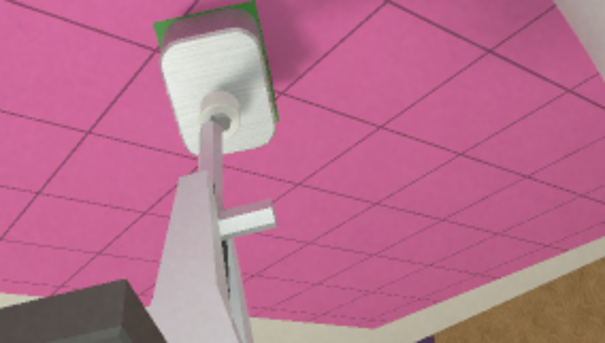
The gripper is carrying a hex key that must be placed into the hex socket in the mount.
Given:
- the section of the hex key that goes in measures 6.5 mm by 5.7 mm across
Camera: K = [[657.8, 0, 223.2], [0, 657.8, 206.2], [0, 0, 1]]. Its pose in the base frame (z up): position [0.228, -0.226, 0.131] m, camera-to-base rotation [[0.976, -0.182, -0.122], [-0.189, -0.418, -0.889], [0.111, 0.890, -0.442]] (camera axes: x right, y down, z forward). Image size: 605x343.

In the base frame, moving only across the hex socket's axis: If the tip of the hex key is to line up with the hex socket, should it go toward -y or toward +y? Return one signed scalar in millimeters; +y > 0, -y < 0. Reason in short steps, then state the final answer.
Move to the right ≈ 2.6 mm, along [0.98, -0.19, 0.09]
Move further from the camera ≈ -0.4 mm, along [-0.21, -0.88, 0.42]
y: 2.6 × -0.19 + -0.4 × -0.88 = -0.1 mm
Final answer: -0.1
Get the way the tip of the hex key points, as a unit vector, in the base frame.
[0.01, -0.45, -0.89]
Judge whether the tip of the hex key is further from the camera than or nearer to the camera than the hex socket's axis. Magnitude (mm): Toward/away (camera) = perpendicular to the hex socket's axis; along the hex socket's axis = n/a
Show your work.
Tip at (210, 130), hex socket at (220, 122)
Gap along the axis ≈ 3.0 mm
Pushed straight in, it lands at (210, 124)
Its miss has a component of 1.2 px further from the camera
Scale that way ≈ 3.11 px/mm
Offset = 1.2 / 3.11 = 0.4 mm
Final answer: Further, 0.4 mm
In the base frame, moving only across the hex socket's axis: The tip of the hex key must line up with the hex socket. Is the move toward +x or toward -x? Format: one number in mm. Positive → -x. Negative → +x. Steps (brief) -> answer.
Move to the right ≈ 2.6 mm, along [0.98, -0.19, 0.09]
Move further from the camera ≈ -0.4 mm, along [-0.21, -0.88, 0.42]
x: 2.6 × 0.98 + -0.4 × -0.21 = 2.6 mm
Final answer: -2.6
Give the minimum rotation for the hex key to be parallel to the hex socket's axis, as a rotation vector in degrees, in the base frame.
[1, 0, 0]
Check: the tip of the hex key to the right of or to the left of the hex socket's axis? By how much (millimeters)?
Left, 2.6 mm
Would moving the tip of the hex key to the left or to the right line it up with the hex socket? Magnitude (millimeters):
Right, 2.6 mm
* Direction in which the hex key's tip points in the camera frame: [-0.01, -0.61, 0.79]
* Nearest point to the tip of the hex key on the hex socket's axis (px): (220, 128)
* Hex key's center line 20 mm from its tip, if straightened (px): (210, 172)
